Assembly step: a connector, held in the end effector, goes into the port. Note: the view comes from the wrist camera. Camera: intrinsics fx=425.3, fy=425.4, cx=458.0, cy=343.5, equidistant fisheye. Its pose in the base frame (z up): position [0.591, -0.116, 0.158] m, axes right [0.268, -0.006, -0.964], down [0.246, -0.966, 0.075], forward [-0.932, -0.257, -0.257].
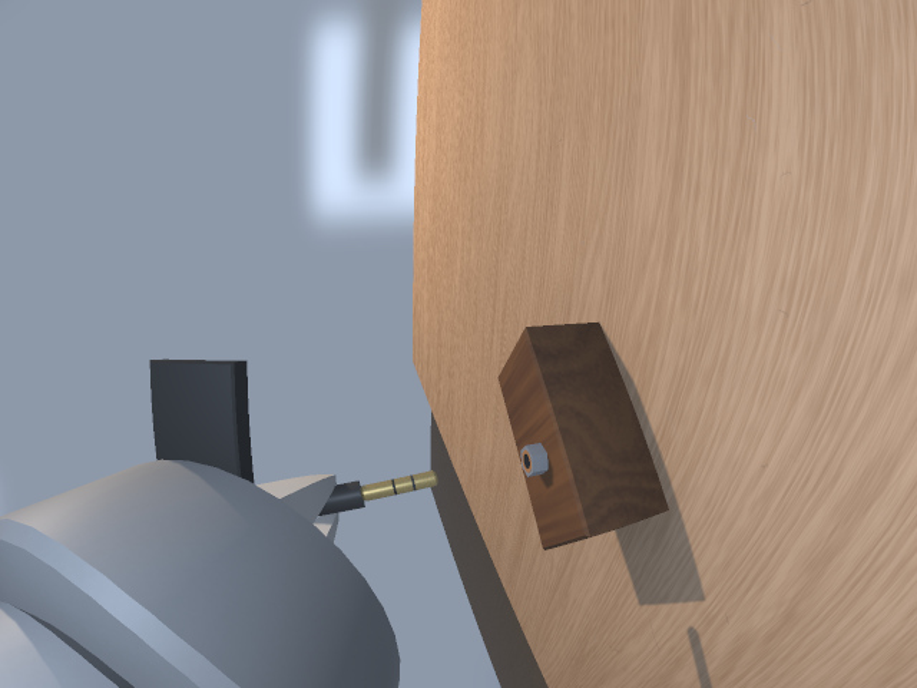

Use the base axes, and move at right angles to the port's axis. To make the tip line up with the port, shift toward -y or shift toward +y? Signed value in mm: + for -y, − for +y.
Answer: 0
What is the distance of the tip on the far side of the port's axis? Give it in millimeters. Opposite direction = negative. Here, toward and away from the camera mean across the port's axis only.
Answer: -1
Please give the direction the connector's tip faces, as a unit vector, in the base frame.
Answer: [0.01, 0.12, -0.99]
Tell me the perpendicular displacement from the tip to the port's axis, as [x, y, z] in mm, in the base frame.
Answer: [-1.3, -0.2, 0.0]
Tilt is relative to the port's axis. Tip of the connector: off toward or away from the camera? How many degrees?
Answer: Toward, 4°
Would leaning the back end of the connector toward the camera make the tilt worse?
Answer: No
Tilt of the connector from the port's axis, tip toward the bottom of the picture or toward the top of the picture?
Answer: up
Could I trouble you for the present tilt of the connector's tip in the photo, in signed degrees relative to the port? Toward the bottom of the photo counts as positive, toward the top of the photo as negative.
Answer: -5°
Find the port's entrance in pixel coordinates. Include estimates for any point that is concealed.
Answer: (526, 461)
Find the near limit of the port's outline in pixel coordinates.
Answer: (529, 460)
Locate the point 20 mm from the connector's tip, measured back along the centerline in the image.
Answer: (386, 488)
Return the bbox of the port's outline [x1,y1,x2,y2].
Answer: [523, 453, 530, 469]
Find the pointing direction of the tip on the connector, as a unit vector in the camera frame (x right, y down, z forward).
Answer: [0.96, -0.19, 0.22]
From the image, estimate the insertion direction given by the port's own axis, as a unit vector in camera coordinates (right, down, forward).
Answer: [0.96, -0.07, 0.26]
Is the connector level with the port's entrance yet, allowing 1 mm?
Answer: no
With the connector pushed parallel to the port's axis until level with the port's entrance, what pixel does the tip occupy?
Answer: (528, 462)
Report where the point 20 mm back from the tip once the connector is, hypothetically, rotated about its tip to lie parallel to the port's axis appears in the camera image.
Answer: (385, 484)
